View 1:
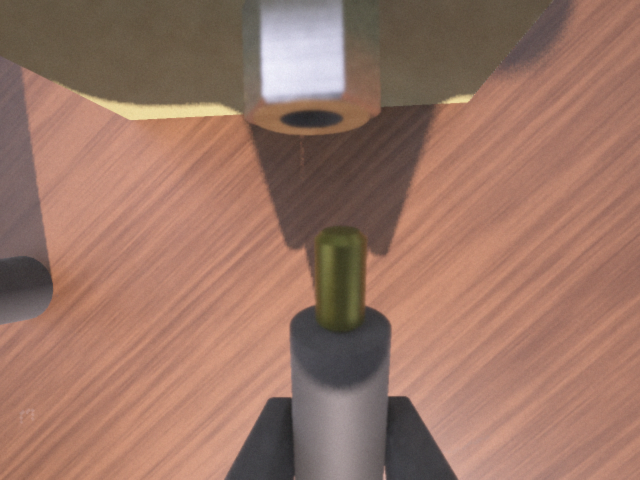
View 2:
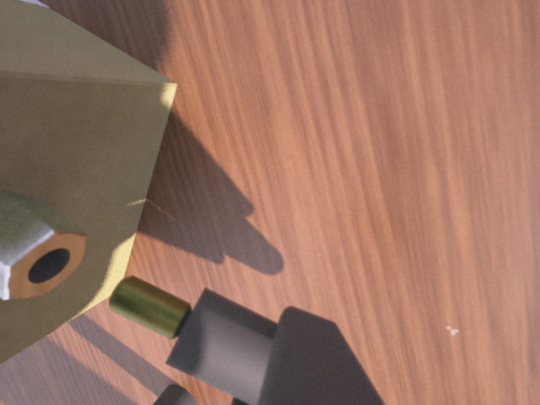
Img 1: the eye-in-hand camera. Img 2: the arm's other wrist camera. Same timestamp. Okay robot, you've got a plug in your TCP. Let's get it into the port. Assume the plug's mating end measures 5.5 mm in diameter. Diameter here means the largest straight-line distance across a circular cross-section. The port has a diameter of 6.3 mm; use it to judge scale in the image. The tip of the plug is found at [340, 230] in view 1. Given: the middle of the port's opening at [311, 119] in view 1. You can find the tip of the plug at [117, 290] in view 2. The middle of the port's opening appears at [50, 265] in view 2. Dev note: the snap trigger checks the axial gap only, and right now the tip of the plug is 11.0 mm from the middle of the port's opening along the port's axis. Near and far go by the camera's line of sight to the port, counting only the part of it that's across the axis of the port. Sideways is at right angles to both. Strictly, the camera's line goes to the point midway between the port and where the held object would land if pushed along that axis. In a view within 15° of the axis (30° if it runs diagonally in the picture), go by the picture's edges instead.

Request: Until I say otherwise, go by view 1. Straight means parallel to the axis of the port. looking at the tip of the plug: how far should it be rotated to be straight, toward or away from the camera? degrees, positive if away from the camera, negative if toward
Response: +16°
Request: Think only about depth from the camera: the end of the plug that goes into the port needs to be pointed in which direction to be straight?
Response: Away from the camera
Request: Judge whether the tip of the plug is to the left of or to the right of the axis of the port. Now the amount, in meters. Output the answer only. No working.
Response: Right, 0.003 m
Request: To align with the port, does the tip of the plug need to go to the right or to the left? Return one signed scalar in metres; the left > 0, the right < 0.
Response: 0.003
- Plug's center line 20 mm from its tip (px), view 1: [339, 391]
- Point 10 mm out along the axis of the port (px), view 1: [314, 221]
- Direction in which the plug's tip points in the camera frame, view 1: [-0.01, -0.95, -0.31]
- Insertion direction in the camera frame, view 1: [-0.02, -1.00, -0.03]
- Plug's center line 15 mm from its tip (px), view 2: [210, 335]
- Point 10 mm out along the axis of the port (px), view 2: [97, 305]
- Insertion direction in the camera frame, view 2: [-0.82, -0.53, 0.21]
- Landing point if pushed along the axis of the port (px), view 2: [64, 247]
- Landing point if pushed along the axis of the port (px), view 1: [338, 123]
